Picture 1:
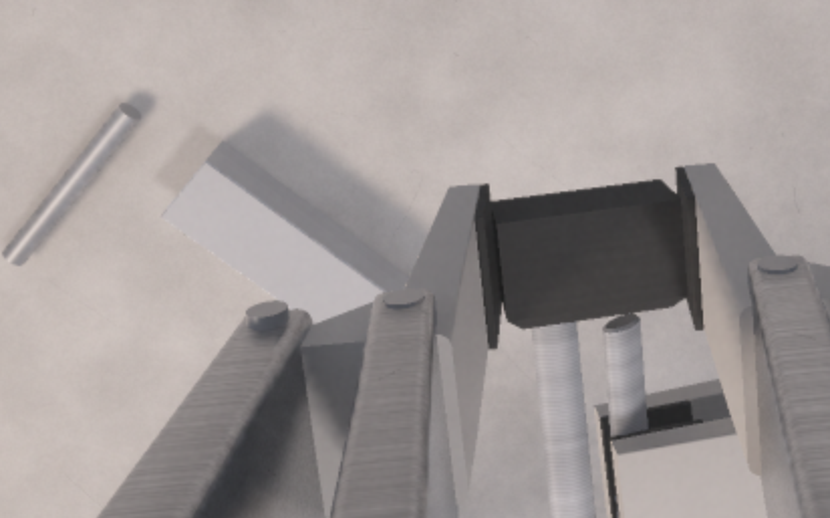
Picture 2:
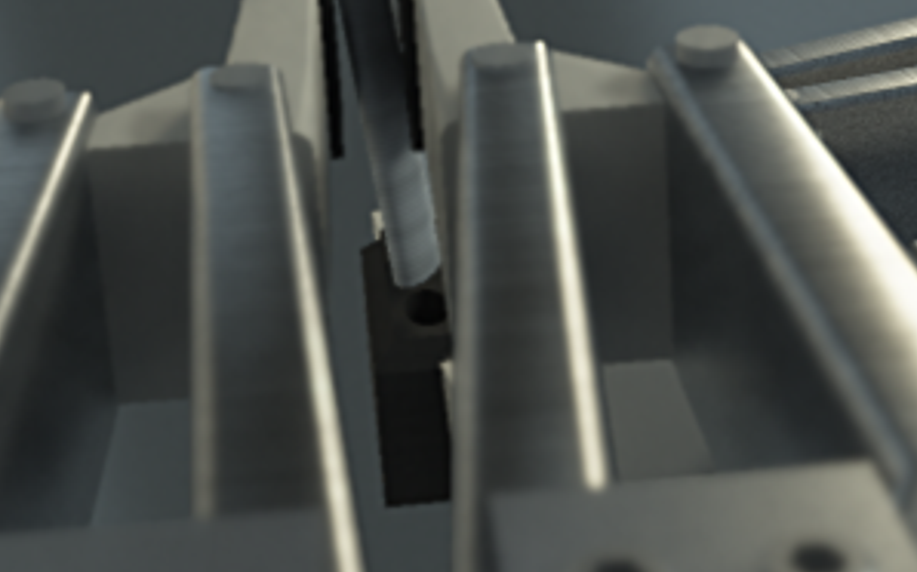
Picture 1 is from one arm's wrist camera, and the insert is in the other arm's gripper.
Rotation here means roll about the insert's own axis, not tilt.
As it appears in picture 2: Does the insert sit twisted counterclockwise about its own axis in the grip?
No
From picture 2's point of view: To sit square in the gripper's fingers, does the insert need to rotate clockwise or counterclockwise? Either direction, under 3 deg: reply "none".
Counterclockwise
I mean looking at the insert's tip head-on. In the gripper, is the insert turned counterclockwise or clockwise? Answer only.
Counterclockwise
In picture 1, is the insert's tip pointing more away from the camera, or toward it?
Toward
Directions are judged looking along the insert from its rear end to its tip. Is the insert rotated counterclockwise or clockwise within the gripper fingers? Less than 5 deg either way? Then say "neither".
Clockwise
